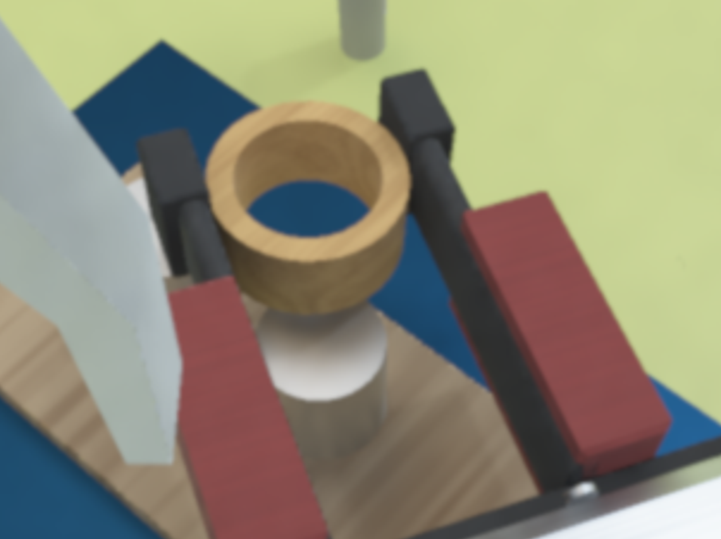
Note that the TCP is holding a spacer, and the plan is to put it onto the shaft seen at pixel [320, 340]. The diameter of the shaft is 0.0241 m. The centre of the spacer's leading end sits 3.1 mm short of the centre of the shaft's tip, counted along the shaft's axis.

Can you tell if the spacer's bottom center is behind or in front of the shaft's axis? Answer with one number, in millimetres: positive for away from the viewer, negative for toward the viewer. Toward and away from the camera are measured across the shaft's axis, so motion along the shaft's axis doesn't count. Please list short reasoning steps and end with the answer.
Bottom at [308, 235], shaft at [320, 340]
Gap along the axis ≈ 3.1 mm
Pushed straight on, it lands at [309, 244]
Its miss has a component of 96.6 px away from the viewer
Scale that way ≈ 4.56 px/mm
Offset = 96.6 / 4.56 = 21.2 mm
Answer: 21.2
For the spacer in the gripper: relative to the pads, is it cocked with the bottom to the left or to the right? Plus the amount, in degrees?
0°
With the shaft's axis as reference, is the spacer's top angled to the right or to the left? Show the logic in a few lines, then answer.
Bottom at [308, 235]
10 mm back along its center line: [308, 201]
If it were straight, that would be at [305, 202]
The difference has a component of 2.8 px to the right
At about 5.58 px/mm, that's 2.8 / 5.58 = 0.5 mm
Its top leans asin(0.5 / 10) = 3° that way, so its bottom points to the left
Answer: Right
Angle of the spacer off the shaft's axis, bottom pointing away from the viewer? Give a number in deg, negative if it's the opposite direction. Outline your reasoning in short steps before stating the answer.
If it were straight, the spacer would be seen about 35° from end-on
It's seen about 36° from end-on
Its top leans 36 - 35 = 1° away from the viewer, so its bottom points toward the viewer
Answer: -1
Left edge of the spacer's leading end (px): [212, 240]
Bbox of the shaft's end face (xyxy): [253, 285, 386, 399]
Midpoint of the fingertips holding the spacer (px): [285, 143]
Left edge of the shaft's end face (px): [253, 347]
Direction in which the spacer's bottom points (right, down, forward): [-0.04, 0.49, 0.87]
